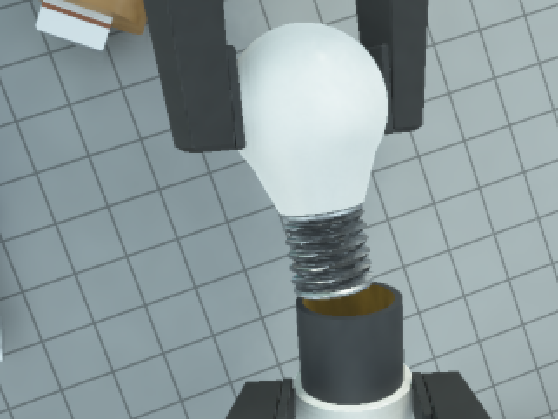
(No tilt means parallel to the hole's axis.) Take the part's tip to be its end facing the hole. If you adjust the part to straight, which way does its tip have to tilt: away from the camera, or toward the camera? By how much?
Away from the camera, 4 degrees
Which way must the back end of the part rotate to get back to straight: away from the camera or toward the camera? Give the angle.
Toward the camera, 4°
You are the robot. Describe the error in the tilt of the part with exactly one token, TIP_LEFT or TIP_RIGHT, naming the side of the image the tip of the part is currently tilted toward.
TIP_RIGHT
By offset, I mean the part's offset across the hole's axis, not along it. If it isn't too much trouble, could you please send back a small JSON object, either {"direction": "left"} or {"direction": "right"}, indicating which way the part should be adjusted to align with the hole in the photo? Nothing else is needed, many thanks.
{"direction": "right"}
